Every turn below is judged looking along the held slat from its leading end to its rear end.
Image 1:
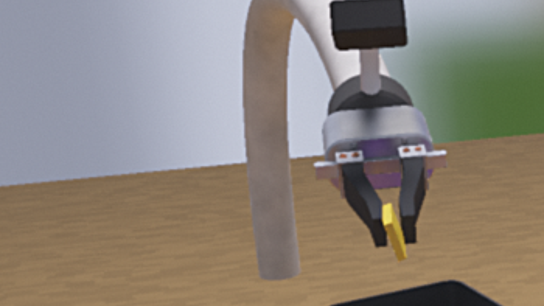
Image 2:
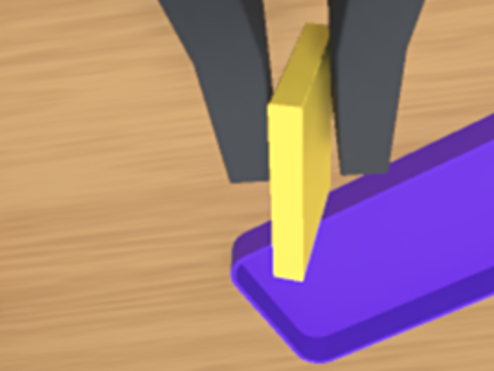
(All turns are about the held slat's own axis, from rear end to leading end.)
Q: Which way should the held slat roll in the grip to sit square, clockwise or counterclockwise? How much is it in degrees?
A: 15° clockwise
